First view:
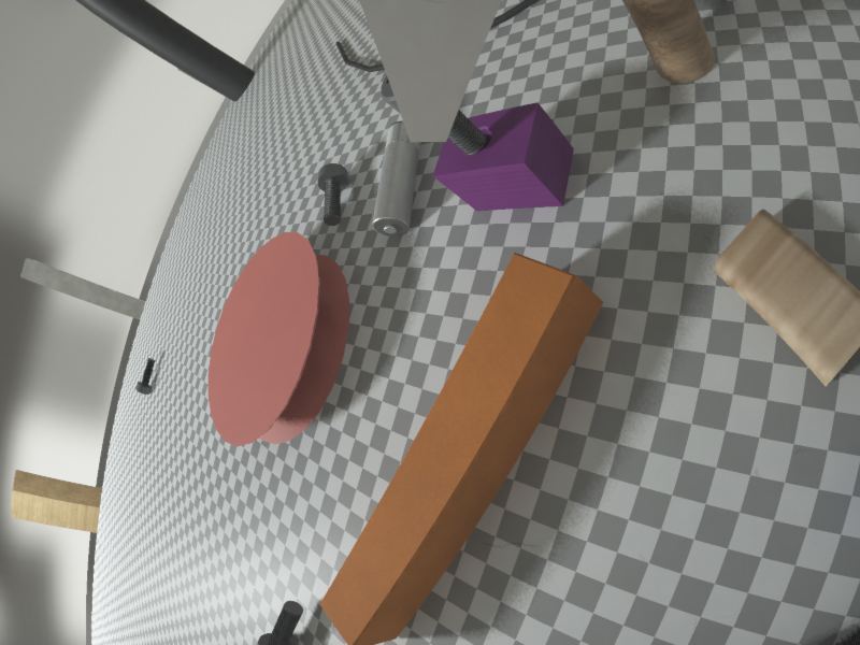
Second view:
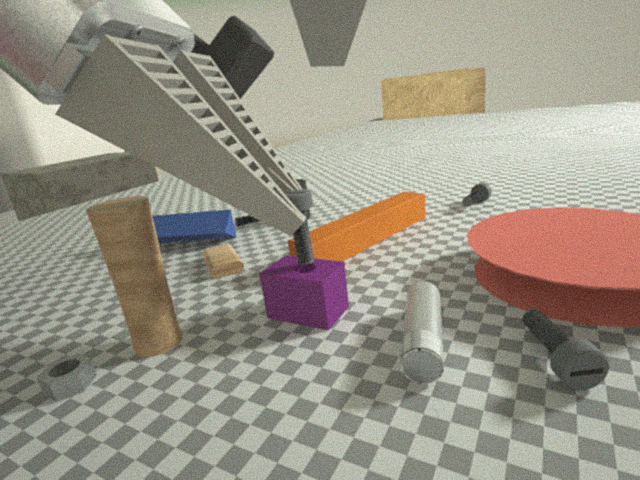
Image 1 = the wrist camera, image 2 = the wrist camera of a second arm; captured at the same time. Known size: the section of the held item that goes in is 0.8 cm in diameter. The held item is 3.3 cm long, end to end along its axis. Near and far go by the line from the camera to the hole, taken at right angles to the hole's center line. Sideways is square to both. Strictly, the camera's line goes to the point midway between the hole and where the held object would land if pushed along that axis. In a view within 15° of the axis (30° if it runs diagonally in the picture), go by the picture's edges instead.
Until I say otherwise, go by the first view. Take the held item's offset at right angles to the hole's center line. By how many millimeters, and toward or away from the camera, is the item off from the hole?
3 mm toward the camera.

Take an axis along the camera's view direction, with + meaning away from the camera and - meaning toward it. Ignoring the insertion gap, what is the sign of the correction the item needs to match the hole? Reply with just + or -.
+
